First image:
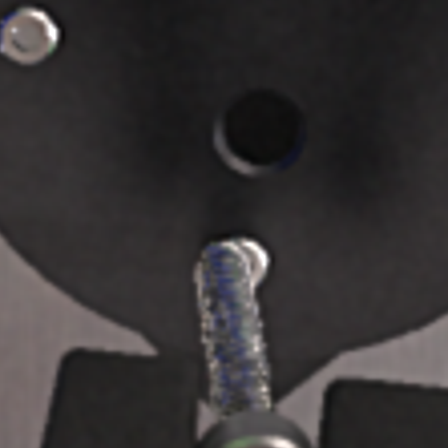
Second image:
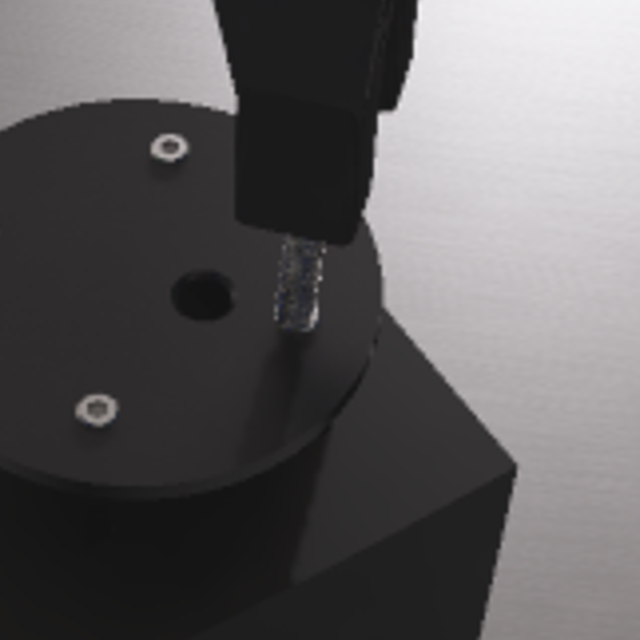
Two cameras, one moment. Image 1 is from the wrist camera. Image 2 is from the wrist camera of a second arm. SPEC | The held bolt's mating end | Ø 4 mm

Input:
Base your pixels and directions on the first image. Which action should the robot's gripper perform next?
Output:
Swing the held bolt's rear end 5° to the left and 2° toward the viewer, pivoting on its leading end. Shift the held bolt 2.3 mm to the right and 9.6 mm toward the viewer. Then push it straight in.
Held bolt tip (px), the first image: (221, 265)
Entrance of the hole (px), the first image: (260, 132)
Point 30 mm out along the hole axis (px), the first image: (256, 291)
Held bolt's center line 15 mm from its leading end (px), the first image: (236, 358)
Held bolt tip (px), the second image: (293, 318)
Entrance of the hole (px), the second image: (204, 295)
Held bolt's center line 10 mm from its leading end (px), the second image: (302, 251)
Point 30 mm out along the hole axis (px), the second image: (204, 100)
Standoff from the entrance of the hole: 2.2 mm
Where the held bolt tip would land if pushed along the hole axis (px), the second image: (292, 330)
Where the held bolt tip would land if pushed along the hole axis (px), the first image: (222, 254)
